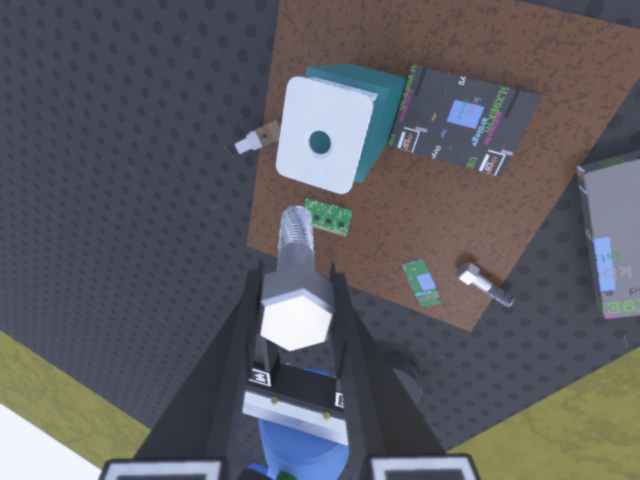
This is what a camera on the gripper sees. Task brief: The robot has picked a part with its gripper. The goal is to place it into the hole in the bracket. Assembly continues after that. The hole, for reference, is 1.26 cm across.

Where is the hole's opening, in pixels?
(318, 143)
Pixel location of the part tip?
(296, 218)
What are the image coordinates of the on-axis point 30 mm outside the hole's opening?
(298, 157)
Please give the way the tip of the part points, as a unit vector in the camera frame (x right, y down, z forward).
[-0.06, -0.52, 0.85]
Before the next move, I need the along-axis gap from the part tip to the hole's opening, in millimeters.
58 mm
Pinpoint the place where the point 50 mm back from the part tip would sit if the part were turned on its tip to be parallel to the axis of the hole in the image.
(230, 292)
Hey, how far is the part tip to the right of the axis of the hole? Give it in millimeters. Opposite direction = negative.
9
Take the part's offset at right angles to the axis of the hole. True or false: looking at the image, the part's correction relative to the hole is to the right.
False
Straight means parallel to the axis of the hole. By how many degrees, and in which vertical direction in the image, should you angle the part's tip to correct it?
3° down
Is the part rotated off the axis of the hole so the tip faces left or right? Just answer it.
left
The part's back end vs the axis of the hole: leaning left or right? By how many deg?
right, 21°
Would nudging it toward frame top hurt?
No
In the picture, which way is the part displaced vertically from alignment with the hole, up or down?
Down
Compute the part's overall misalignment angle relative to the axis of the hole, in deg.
21°
